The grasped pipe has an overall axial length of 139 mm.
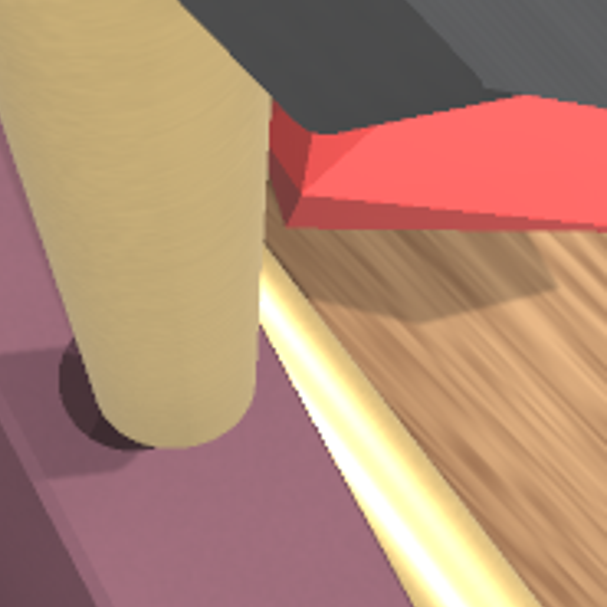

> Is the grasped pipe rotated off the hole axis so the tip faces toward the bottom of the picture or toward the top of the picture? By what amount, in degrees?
Down, 11.7°
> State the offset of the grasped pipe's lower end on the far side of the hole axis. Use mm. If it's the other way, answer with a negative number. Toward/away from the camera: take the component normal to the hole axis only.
0
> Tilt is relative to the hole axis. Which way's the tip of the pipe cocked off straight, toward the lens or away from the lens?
Away
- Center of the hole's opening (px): (131, 381)
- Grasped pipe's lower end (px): (173, 382)
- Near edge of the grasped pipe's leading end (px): (98, 403)
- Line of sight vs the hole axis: 30.1°
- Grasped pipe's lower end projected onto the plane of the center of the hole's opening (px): (130, 390)
